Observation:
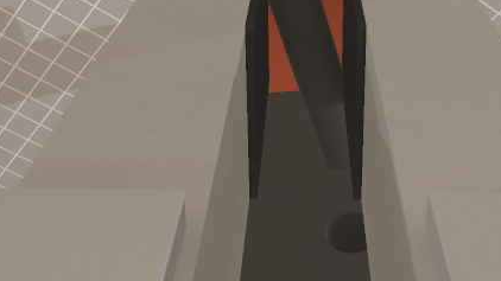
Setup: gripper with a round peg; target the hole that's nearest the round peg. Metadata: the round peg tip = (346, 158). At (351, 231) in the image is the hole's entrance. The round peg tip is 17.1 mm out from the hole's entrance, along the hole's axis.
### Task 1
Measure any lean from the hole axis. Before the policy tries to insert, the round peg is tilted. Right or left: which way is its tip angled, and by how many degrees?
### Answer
Right, 11 degrees
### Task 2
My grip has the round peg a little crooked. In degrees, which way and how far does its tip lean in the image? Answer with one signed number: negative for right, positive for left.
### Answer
-11°
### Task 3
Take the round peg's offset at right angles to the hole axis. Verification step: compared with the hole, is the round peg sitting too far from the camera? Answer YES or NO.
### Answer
NO
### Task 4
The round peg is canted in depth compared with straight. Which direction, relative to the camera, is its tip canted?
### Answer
Toward the camera
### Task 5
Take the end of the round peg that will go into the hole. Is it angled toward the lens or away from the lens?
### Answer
Toward the lens
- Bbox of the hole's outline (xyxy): [325, 211, 377, 253]
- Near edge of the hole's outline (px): (352, 253)
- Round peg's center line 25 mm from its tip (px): (299, 15)
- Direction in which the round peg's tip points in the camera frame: [0.28, 0.84, 0.47]
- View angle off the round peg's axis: 49°
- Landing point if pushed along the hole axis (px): (351, 235)
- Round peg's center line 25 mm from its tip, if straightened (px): (336, 17)
